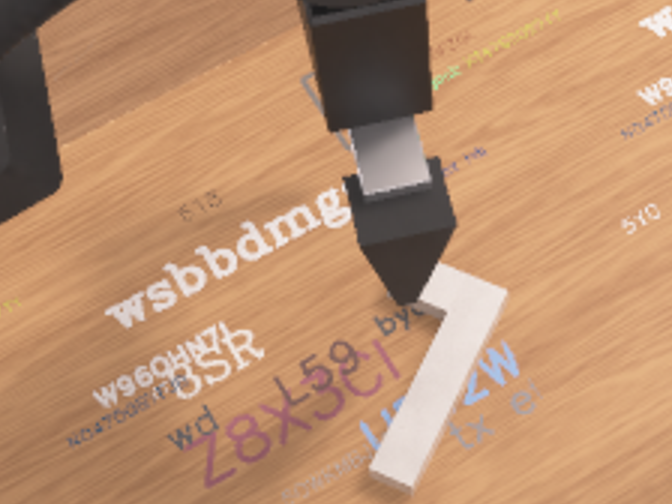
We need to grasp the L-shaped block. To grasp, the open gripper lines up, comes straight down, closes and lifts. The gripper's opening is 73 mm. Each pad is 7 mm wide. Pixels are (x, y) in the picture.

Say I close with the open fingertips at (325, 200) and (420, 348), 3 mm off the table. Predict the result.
A finger hits the L-shaped block on the way in.
